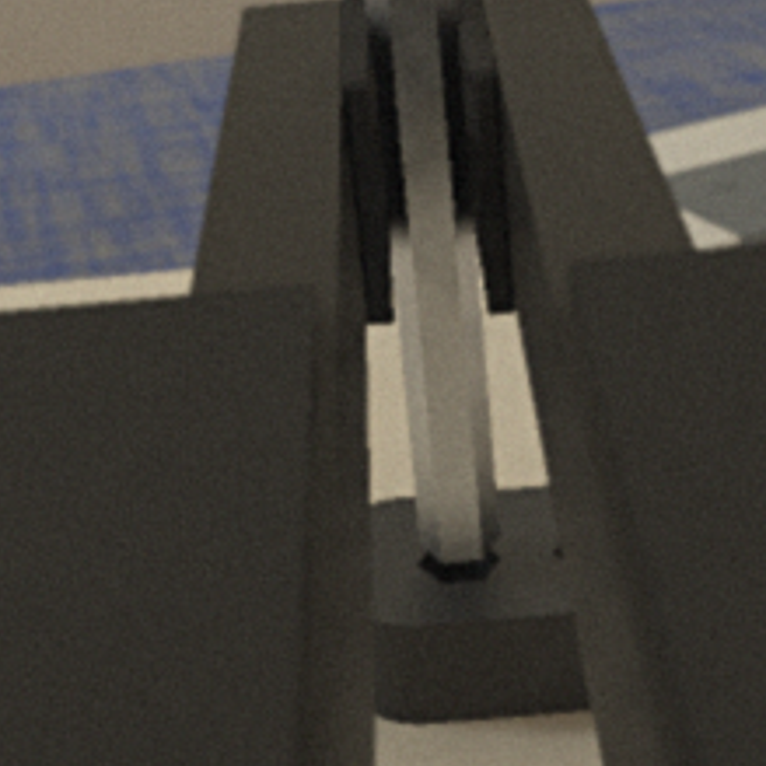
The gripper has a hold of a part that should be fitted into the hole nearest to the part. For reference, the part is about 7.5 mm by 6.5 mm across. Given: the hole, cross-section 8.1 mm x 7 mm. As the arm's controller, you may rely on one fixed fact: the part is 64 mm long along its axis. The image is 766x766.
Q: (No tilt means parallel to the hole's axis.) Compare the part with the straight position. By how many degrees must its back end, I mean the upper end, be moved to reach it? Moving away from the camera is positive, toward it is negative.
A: +4°
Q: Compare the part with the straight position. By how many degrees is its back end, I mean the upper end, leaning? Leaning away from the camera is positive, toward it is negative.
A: -4°
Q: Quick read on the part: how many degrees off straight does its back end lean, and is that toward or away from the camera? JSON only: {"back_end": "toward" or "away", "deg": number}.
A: {"back_end": "toward", "deg": 4}
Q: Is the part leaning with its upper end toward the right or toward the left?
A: Its upper end is leaning toward the left.
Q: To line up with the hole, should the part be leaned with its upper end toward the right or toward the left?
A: Its upper end should be leaned toward the right.
